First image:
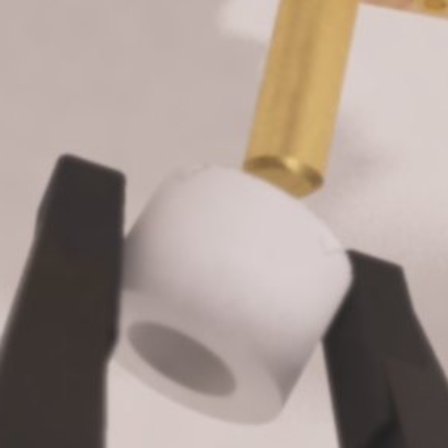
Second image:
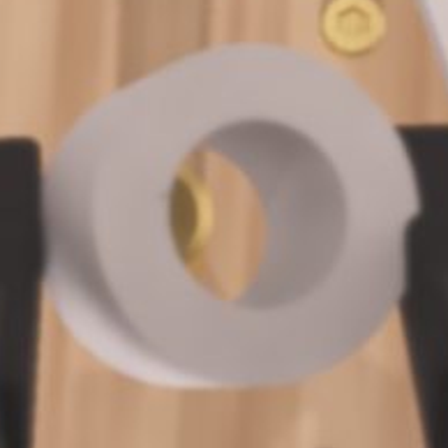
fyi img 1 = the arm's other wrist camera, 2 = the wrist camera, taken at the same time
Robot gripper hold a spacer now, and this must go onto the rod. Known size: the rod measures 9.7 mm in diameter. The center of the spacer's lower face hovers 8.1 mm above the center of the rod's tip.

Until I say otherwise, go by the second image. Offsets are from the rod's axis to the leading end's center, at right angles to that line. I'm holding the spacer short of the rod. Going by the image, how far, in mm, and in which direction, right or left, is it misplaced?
2 mm, right

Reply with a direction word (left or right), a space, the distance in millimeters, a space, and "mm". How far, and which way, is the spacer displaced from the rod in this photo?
right 2 mm

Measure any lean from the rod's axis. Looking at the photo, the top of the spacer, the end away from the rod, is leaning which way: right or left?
right

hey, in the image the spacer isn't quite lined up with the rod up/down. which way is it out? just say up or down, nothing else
down

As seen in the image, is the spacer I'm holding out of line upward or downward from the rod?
downward
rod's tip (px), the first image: (280, 184)
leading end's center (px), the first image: (254, 234)
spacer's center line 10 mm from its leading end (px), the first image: (212, 305)
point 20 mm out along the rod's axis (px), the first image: (247, 344)
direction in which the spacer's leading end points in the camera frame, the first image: [0.46, -0.77, 0.44]
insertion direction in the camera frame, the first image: [0.21, -0.90, 0.38]
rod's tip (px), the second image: (153, 215)
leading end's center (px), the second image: (184, 231)
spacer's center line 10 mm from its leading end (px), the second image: (225, 221)
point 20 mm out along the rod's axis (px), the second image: (151, 189)
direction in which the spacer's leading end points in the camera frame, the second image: [-0.30, 0.08, 0.95]
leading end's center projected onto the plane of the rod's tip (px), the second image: (184, 239)
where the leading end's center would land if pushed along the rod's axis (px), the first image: (267, 171)
